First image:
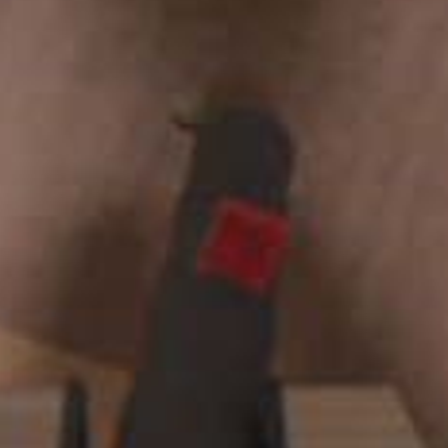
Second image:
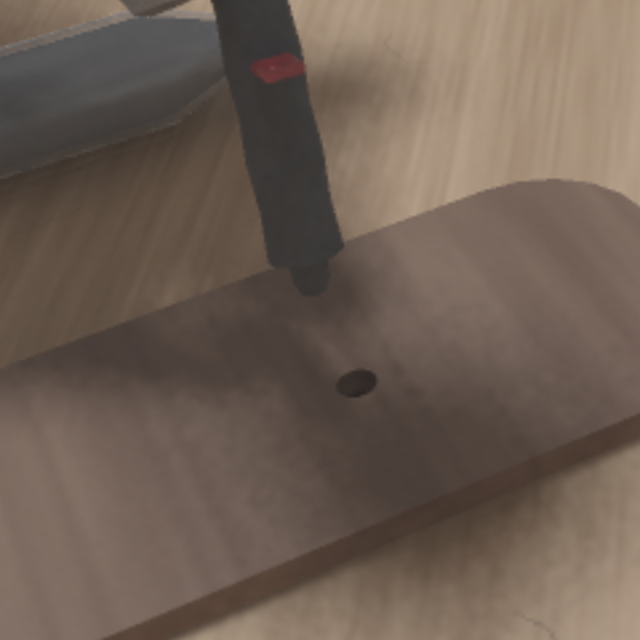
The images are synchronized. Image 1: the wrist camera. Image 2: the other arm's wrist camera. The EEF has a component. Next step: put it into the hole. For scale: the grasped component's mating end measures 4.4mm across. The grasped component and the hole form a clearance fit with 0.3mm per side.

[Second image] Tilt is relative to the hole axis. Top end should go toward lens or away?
toward
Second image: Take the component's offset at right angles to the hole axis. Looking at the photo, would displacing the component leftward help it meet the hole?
No
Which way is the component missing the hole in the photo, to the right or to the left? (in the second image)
It's missing it to the left.
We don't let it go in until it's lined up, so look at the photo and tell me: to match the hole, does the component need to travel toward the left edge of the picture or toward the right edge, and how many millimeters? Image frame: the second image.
Toward the right edge, 2.6 mm
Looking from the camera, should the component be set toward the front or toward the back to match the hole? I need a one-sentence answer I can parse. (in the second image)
It should be set toward the back.
